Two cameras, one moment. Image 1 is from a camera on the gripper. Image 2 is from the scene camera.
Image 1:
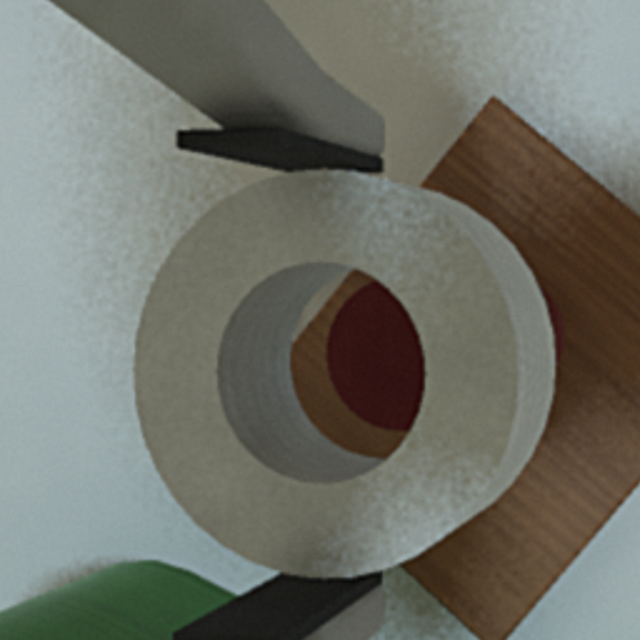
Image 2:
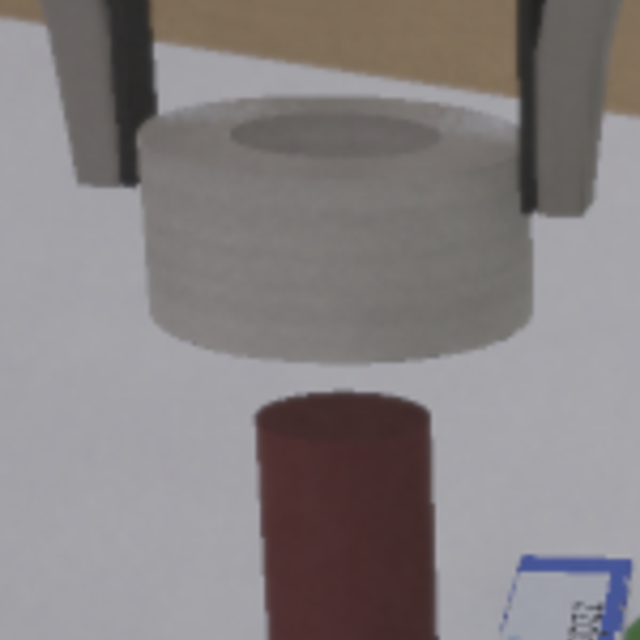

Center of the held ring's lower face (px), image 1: (380, 361)
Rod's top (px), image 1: (399, 353)
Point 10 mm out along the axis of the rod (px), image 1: (373, 358)
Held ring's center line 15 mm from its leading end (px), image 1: (334, 369)
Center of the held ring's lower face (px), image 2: (344, 312)
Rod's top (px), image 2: (343, 416)
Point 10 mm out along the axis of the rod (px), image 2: (339, 327)
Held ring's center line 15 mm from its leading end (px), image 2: (338, 174)
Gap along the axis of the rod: 1.14 cm
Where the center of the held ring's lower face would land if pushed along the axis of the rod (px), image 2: (348, 412)
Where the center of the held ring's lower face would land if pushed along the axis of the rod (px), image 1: (410, 355)

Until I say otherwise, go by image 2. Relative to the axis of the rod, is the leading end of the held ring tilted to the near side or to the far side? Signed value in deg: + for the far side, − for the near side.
0

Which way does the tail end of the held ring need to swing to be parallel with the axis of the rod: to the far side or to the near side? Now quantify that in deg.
0°

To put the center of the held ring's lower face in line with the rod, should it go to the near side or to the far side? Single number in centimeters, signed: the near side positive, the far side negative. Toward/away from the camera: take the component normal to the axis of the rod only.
0.13

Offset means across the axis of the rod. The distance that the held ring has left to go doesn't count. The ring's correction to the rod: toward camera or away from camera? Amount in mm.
Toward camera, 1.3 mm.
